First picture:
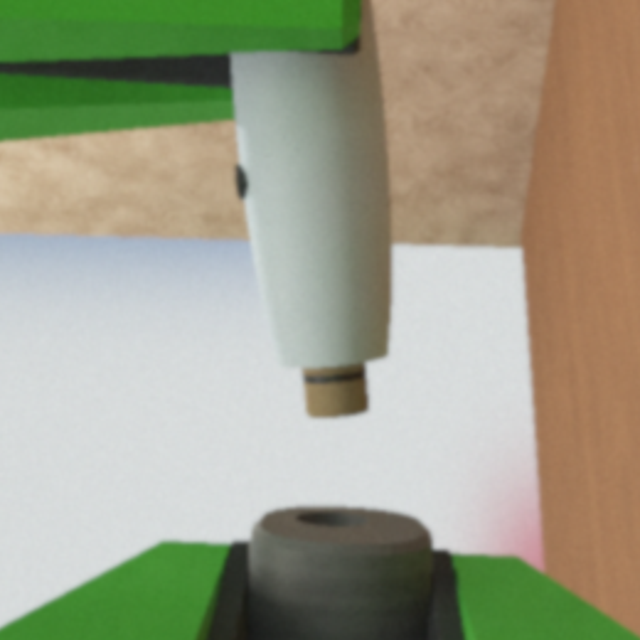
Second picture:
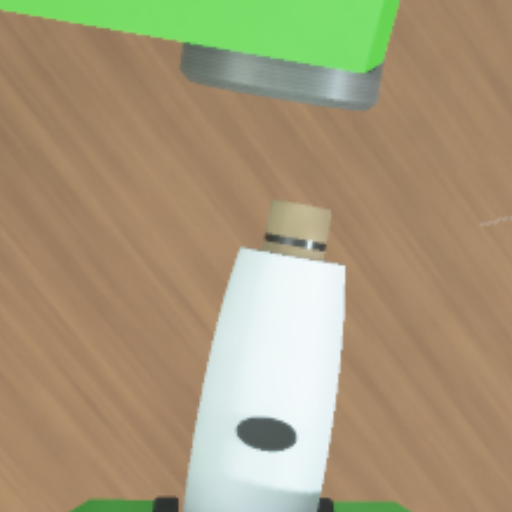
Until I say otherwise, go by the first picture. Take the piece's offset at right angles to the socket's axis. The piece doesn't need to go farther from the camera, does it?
No, it doesn't.
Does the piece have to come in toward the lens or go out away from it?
in
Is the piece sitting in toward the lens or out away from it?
out
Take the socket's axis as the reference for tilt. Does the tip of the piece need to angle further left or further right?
Further left
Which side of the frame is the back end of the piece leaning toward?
Left
